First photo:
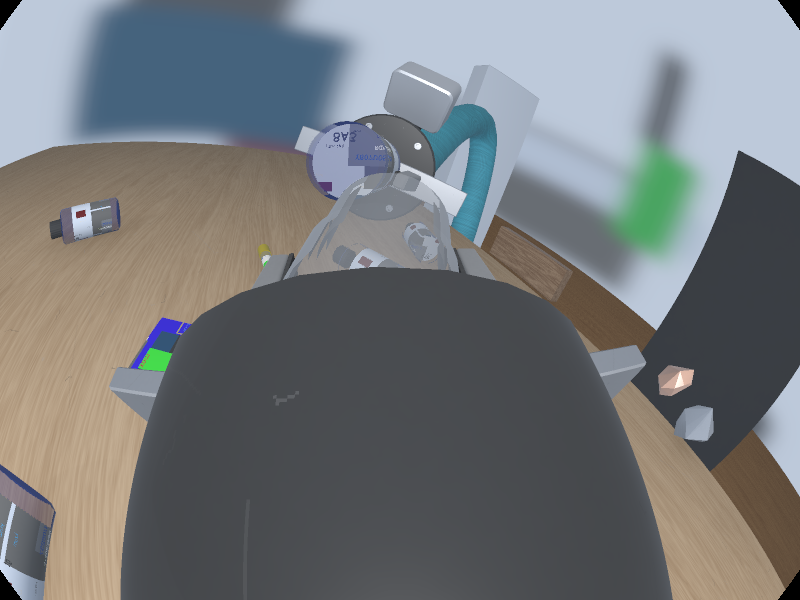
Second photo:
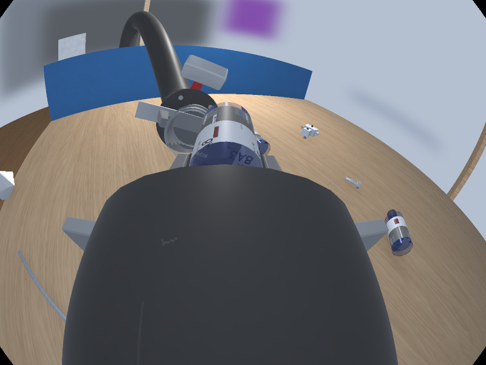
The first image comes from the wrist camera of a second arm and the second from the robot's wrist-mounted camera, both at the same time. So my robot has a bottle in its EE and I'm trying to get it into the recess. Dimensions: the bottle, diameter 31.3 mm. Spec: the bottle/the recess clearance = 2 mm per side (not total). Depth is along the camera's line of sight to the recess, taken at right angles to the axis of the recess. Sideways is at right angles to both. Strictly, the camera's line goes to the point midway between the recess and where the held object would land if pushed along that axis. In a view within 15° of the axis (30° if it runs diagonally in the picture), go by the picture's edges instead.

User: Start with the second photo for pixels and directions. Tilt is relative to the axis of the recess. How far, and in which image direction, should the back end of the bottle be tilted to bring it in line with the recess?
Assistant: 8° to the right
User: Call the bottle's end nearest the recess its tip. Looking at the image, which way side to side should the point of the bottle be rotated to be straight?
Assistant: Left
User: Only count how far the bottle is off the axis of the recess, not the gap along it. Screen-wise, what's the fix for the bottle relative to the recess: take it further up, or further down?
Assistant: Take it further down on the screen.
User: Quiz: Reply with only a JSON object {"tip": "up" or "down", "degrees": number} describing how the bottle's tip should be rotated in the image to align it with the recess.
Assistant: {"tip": "down", "degrees": 17}
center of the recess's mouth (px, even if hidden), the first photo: (389,228)
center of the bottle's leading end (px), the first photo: (342,160)
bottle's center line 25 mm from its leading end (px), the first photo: (358,162)
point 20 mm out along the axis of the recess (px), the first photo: (396,203)
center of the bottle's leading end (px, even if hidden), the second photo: (226,124)
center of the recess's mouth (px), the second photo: (190,134)
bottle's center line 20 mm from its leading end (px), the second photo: (226,139)
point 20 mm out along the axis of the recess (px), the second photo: (188,140)
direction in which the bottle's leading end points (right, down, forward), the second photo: [-0.06, -0.68, 0.73]
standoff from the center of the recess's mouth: 18.7 mm
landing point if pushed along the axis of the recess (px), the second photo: (223,121)
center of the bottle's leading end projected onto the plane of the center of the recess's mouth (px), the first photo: (327,178)
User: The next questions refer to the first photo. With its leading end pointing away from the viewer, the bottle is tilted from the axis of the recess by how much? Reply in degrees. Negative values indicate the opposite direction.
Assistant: -17
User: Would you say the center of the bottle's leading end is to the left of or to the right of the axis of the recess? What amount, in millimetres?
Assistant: 25.4 mm left
